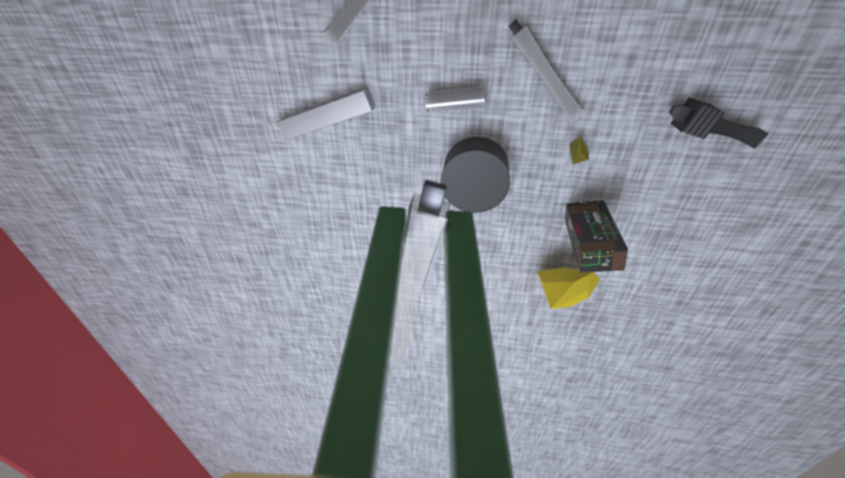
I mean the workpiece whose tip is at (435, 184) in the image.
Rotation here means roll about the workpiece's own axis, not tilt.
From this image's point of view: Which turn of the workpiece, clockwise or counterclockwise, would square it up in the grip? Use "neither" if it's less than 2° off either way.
Counterclockwise

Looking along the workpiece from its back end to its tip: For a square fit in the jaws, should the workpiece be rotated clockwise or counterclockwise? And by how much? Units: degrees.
Clockwise, 8°

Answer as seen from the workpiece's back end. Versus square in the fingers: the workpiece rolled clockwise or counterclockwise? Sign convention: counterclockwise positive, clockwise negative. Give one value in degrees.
8
